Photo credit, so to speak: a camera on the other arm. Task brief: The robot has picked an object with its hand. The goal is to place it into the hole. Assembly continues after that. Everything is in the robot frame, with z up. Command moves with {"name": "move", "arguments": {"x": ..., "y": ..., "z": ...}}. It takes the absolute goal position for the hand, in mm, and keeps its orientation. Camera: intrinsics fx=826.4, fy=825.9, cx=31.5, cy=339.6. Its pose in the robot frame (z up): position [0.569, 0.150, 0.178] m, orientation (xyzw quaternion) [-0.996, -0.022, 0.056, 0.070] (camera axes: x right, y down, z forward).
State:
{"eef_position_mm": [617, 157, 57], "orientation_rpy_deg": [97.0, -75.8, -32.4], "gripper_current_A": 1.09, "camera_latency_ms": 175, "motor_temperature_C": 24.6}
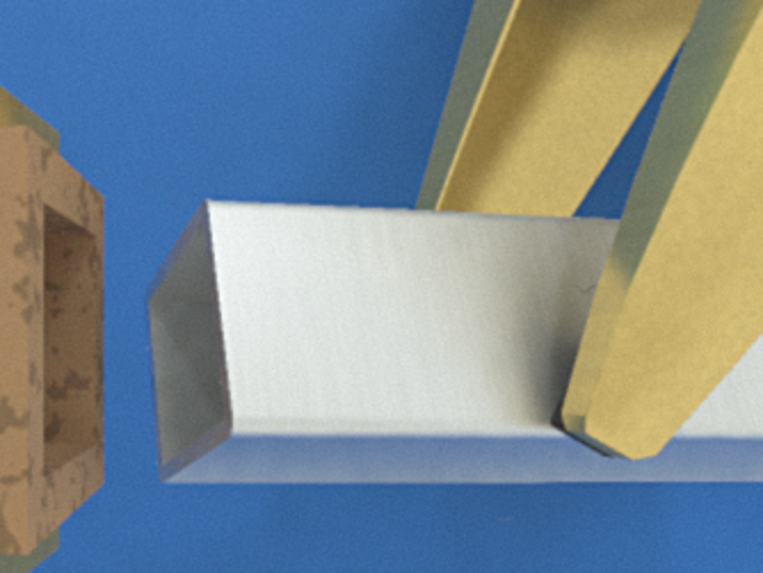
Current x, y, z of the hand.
[617, 157, 57]

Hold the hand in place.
{"name": "move", "arguments": {"x": 617, "y": 157, "z": 57}}
